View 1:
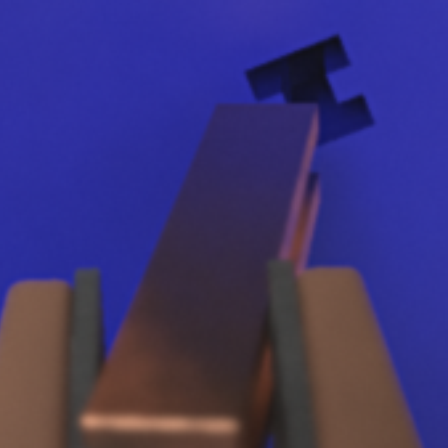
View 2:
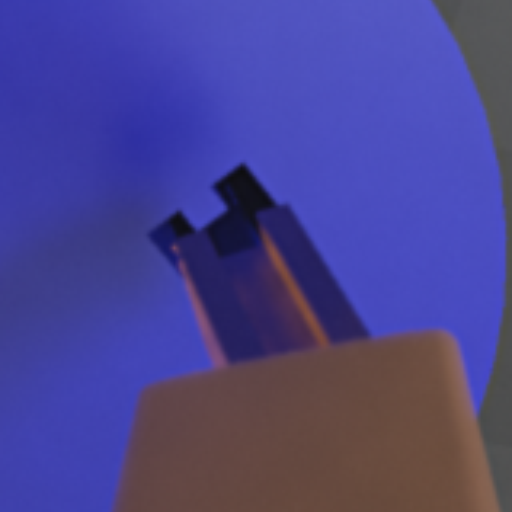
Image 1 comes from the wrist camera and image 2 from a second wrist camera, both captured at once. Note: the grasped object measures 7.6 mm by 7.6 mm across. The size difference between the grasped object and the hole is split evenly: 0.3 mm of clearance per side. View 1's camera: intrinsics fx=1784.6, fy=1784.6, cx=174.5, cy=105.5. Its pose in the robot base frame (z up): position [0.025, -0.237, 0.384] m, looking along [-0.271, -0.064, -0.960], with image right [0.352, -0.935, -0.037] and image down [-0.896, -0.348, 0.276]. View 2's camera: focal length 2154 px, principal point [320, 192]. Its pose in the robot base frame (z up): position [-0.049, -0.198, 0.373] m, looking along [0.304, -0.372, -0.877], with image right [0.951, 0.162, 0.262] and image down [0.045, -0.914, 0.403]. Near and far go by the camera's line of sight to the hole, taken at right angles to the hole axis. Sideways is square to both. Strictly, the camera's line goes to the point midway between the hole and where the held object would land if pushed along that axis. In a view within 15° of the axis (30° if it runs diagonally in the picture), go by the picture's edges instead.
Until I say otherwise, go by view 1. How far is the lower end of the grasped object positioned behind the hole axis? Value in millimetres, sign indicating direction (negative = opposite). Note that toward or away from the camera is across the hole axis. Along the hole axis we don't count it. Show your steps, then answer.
View 1: tip at [268, 150], hole at [309, 97]
View 2: tip at [246, 274], hole at [228, 239]
Let g be the gap along the axis, d the offset away from view 1's camera, and s the offset to the right in view 1
s ≈ -3.6 mm
In view 1 it looks 3.6 mm out along the axis: 0.27 g + 0.96 d + 0.04 s = 3.6
In view 2 it looks 2.4 mm out along the axis: 0.48 g - 0.11 d + 0.87 s = 2.4
Solving: g = 11.7 mm, d = 0.6 mm
Answer: 0.6
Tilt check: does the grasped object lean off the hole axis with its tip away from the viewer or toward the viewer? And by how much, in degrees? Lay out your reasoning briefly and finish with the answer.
Tip at [268, 150]
30 mm back along its center line: [218, 314]
If it were straight, that would be at [275, 302]
The difference has a component of 8.8 px away from the viewer
At about 15.6 px/mm, that's 8.8 / 15.6 = 0.6 mm
Its rear end leans asin(0.6 / 30) = 1° that way, so its tip points toward the viewer
Answer: Toward, 1°
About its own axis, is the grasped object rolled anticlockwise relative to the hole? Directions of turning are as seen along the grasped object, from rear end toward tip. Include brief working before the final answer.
Across its tip, its midline runs from [218, 150] to [318, 150]
Matched to the hole, that would run from [222, 166] to [315, 134]
So it's rolled about 20° clockwise
Answer: No
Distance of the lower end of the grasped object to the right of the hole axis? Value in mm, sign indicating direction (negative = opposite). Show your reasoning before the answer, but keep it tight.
Tip at [268, 150], hole at [309, 97]
Gap along the axis ≈ 11.7 mm
Pushed straight in, it lands at [266, 107]
Its miss has a component of 44.0 px to the left
Scale that way ≈ 12.24 px/mm
Offset = 44.0 / 12.24 = 3.6 mm
Answer: -3.6
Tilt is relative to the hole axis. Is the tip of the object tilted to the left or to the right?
The tip is tilted to the right.
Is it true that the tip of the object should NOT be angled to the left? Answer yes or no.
no
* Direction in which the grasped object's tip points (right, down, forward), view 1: [0.15, -0.30, 0.94]
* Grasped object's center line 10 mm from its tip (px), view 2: [276, 333]
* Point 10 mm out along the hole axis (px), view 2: [263, 305]
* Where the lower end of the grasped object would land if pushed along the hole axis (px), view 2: [206, 198]
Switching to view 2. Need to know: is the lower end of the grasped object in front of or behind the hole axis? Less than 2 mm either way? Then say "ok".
In front
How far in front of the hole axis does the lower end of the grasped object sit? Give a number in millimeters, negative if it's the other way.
3.6
